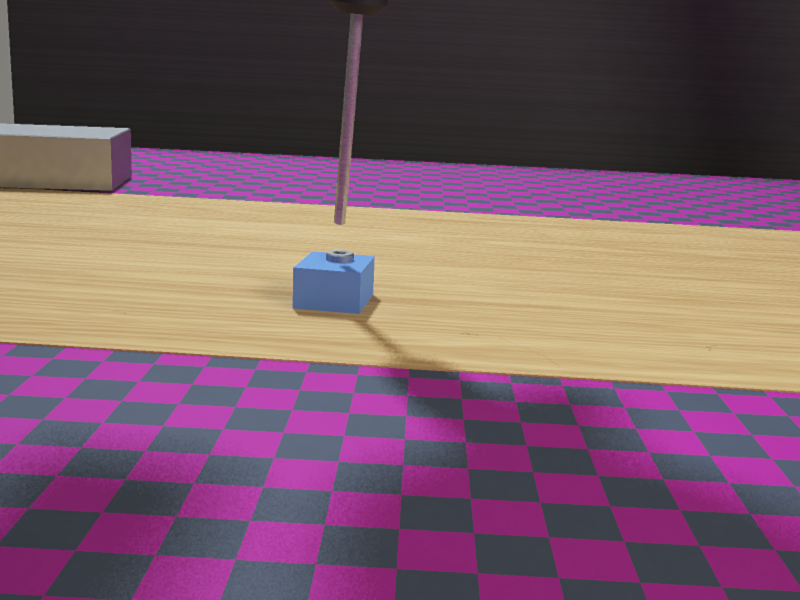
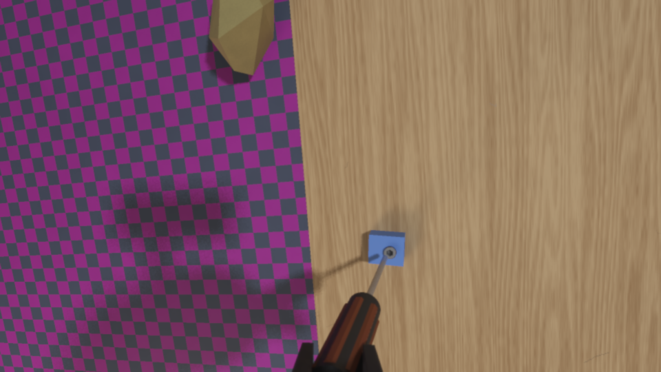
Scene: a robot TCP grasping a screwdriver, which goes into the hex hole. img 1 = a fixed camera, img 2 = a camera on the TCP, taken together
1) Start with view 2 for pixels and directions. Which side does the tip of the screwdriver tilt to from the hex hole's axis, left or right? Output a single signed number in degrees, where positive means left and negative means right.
-3

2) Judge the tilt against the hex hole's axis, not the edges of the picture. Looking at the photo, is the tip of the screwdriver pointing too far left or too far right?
It's pointing too far right.

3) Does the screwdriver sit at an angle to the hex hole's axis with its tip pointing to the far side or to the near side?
Near side

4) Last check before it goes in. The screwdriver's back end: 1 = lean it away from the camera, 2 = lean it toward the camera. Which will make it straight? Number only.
2

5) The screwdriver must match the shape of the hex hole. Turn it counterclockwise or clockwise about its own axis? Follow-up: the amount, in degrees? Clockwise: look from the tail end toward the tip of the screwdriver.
Can't tell exactly from this view: somewhere between 25° clockwise and 18° counterclockwise. A closer look or another angle would help.
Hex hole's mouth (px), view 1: (340, 252)
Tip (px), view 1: (339, 223)
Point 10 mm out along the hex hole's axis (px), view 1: (340, 222)
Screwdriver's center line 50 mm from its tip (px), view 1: (352, 67)
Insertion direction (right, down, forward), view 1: [-0.05, 0.96, 0.26]
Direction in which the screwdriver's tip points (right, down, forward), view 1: [-0.10, 0.94, 0.33]
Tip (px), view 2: (385, 257)
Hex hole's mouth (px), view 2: (389, 253)
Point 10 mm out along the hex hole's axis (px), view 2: (388, 257)
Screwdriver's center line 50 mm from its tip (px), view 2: (371, 290)
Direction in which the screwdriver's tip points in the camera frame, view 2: [0.29, -0.21, 0.93]
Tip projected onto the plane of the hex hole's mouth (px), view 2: (386, 252)
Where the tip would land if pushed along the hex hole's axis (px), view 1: (338, 253)

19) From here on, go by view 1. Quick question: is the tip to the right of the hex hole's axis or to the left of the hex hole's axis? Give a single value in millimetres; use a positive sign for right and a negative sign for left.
-0.5
